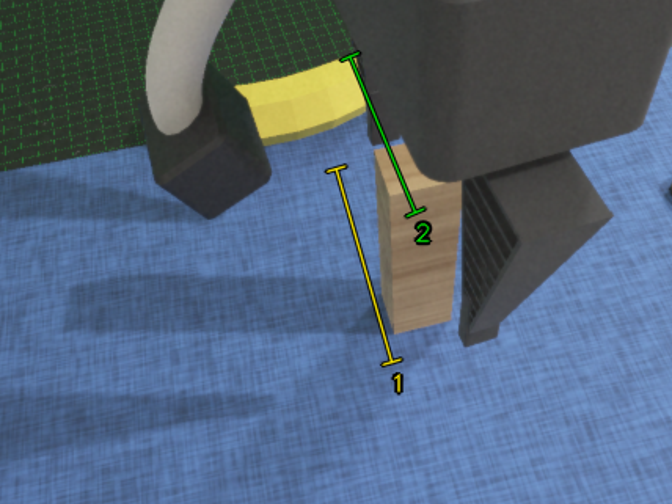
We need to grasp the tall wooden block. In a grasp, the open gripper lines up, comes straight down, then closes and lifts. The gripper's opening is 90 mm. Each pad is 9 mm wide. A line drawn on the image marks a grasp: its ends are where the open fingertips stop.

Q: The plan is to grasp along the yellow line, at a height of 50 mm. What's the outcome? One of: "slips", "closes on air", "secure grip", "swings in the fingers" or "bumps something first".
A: closes on air
